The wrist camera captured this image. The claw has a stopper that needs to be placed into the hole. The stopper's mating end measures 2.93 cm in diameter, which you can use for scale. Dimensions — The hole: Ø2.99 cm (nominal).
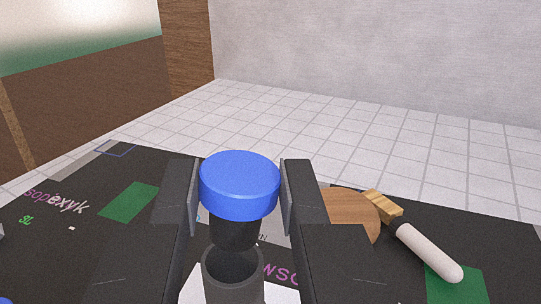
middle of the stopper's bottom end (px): (233, 232)
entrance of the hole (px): (231, 259)
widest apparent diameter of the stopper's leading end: 50 px
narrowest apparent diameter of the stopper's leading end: 37 px
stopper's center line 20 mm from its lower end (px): (236, 204)
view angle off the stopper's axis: 44.8°
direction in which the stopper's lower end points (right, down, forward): [-0.09, 0.88, 0.47]
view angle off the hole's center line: 40.6°
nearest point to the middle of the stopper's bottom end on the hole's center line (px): (230, 242)
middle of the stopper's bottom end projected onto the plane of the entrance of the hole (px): (234, 249)
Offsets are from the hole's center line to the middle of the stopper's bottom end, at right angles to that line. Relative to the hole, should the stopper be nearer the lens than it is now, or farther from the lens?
Nearer
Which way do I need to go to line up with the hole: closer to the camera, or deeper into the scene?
Closer to the camera.
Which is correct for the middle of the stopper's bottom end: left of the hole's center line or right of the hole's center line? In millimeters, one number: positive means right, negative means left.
2.1
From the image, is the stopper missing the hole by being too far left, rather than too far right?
No
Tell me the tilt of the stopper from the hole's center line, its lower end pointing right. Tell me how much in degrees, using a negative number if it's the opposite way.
-8.1
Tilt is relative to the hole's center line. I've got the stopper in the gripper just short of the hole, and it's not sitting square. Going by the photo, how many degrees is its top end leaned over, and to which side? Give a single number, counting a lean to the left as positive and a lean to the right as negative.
-8.1°
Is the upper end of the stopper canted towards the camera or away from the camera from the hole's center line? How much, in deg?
0.8° towards
